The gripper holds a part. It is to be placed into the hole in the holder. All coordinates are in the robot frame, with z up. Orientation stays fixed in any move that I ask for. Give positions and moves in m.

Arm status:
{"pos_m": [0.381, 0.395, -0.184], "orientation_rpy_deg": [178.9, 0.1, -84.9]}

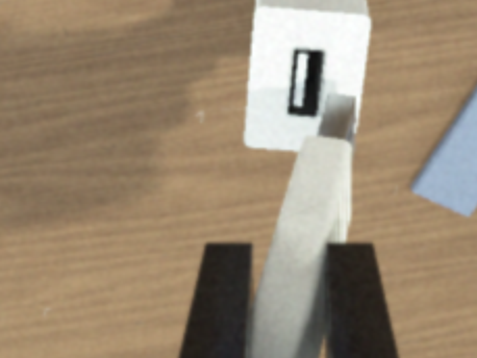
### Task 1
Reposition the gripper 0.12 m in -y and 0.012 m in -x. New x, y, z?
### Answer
[0.369, 0.275, -0.184]
